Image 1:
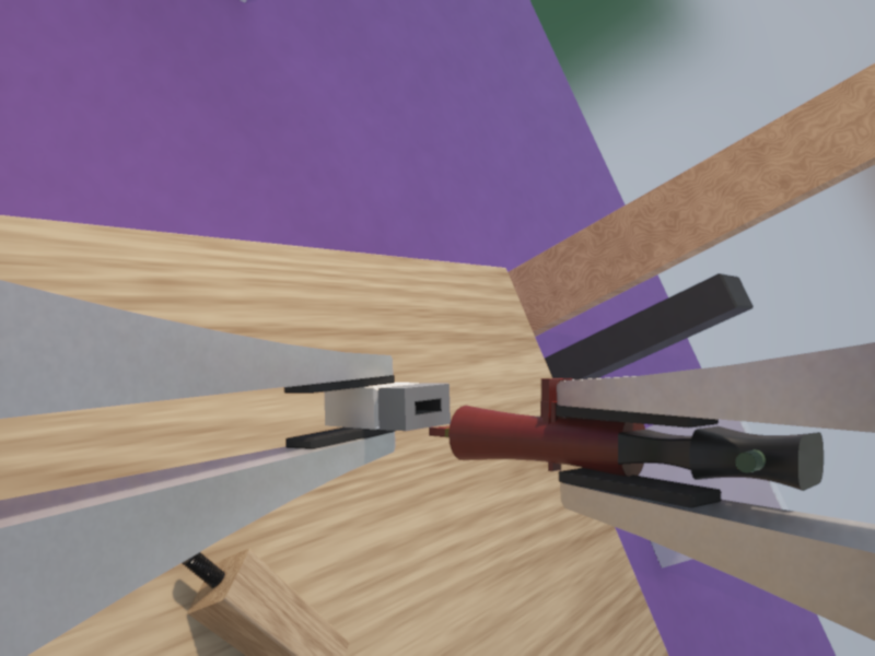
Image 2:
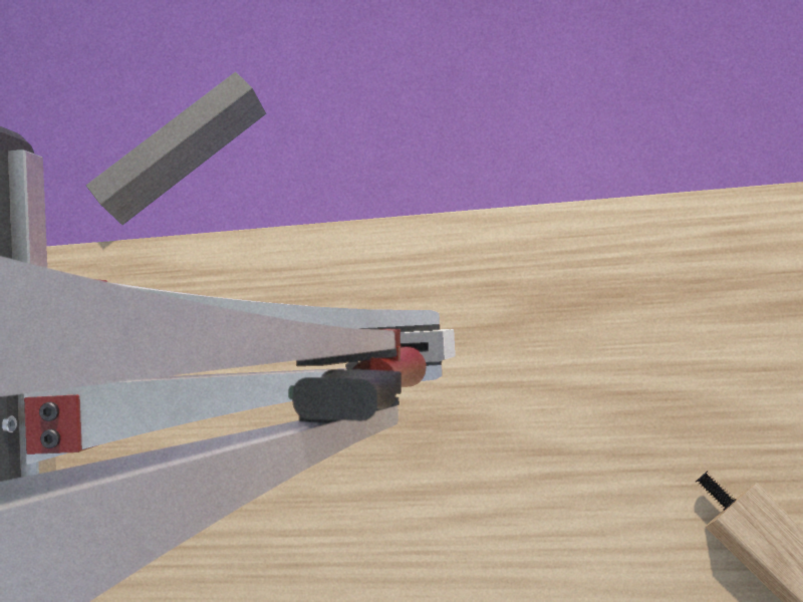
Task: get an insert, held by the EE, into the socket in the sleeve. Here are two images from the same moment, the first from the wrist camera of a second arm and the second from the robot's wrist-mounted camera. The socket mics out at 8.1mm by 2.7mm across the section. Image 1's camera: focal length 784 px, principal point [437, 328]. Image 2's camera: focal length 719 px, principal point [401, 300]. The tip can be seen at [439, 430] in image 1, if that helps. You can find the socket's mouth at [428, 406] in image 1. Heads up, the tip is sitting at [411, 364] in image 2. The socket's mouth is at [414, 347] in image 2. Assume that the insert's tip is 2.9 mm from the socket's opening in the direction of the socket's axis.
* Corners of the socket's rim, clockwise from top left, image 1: [414, 401], [441, 398], [441, 411], [415, 415]
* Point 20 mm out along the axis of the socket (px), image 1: [512, 409]
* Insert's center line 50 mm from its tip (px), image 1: [694, 451]
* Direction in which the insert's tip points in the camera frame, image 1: [-0.80, 0.02, 0.61]
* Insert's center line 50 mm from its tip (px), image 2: [360, 387]
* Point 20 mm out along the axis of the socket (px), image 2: [394, 351]
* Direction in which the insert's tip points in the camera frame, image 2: [0.22, -0.01, 0.97]
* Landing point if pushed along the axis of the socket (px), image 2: [414, 364]
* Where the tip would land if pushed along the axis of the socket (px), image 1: [428, 430]

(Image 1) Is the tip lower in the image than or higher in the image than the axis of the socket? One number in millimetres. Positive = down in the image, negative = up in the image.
4.6

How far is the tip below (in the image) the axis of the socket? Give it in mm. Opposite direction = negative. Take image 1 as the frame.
4.6

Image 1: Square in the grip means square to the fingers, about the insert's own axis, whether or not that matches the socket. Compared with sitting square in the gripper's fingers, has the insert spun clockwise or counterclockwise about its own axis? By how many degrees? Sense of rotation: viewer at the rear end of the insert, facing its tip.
Clockwise, 4°

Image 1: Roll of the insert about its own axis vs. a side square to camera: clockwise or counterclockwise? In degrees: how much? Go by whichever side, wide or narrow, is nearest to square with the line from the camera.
Counterclockwise, 5°

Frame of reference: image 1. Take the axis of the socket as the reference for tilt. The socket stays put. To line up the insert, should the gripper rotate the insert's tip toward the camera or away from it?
Rotate the tip 3° away from the camera.

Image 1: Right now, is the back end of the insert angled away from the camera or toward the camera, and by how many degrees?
Away from the camera, 3 degrees

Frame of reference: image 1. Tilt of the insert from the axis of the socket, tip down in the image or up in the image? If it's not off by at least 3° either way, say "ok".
ok

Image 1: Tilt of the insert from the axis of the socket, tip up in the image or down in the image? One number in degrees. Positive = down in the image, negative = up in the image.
-1

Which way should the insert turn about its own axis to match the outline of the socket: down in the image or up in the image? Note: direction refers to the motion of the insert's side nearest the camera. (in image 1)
Down

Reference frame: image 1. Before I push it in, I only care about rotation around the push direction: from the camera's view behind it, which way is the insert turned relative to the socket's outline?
Clockwise

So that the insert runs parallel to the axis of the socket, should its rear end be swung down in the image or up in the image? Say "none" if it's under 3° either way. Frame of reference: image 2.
none

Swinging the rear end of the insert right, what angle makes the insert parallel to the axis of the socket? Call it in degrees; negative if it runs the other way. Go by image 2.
-2
